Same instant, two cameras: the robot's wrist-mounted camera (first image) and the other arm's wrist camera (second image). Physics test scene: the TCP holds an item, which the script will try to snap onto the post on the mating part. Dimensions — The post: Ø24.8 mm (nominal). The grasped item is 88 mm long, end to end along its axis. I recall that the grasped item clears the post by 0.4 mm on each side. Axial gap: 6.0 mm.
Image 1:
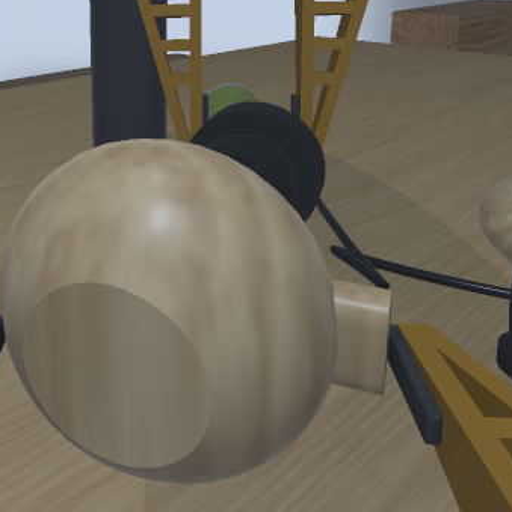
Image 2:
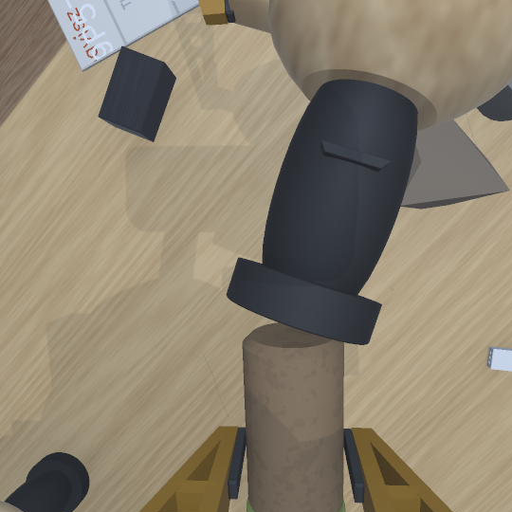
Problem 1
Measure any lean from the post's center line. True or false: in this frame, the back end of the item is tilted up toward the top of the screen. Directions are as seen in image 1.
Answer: False
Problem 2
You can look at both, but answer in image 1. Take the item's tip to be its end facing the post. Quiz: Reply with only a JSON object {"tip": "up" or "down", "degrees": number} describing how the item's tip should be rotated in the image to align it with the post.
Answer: {"tip": "down", "degrees": 8}
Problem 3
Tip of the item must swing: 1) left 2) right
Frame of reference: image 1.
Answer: 1
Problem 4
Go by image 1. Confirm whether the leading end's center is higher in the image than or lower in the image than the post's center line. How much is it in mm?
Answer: 6.9 mm higher
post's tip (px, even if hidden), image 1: x=259, y=185
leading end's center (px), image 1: x=258, y=164
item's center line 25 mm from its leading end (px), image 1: x=231, y=203
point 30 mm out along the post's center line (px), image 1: x=272, y=219
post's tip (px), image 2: x=292, y=333
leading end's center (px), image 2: x=296, y=317
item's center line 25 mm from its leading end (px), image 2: x=331, y=212
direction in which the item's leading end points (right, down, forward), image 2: [-0.31, 0.95, 0.06]
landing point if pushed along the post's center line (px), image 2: x=296, y=342
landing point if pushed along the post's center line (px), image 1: x=255, y=159
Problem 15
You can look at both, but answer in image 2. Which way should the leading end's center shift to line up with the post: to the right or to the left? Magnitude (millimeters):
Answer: 0.9 mm left
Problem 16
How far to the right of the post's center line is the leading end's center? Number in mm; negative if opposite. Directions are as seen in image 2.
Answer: 0.9
